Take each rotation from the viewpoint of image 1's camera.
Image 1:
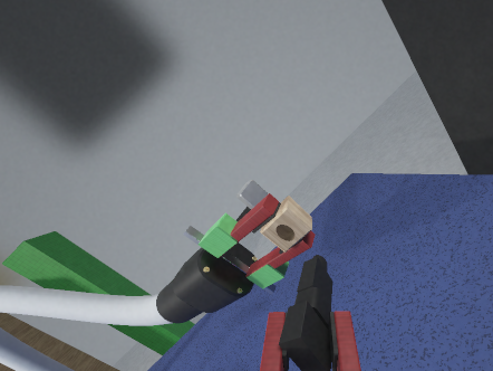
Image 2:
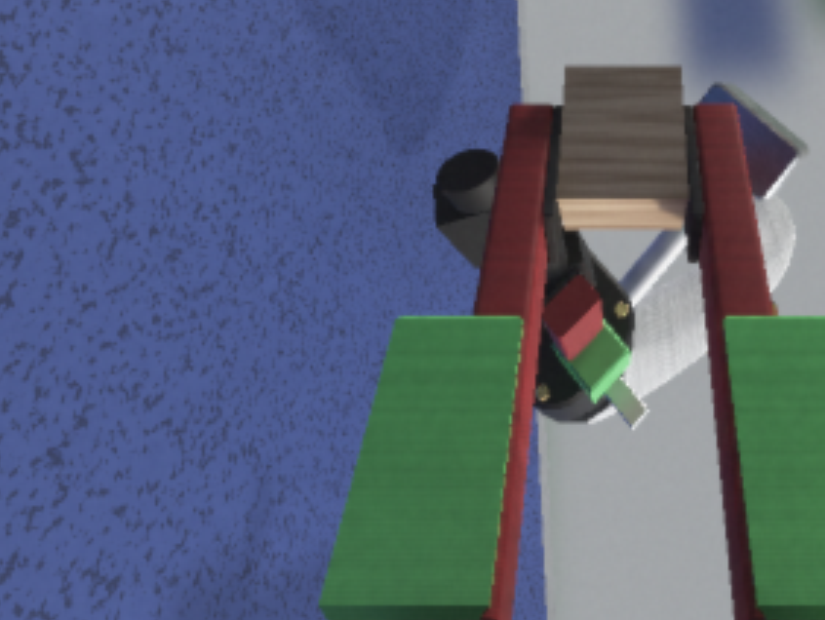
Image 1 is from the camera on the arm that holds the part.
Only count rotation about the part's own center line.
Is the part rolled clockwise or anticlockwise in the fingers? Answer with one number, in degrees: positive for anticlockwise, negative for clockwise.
+29
